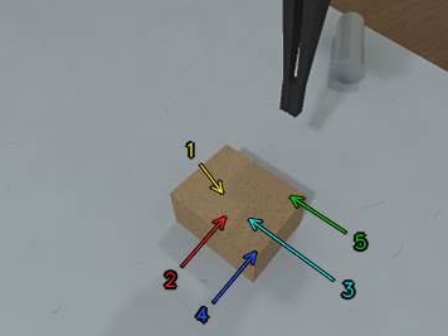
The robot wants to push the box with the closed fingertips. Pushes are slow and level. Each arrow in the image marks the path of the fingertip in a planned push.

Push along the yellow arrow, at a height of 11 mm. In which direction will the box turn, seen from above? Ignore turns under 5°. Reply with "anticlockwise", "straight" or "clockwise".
straight
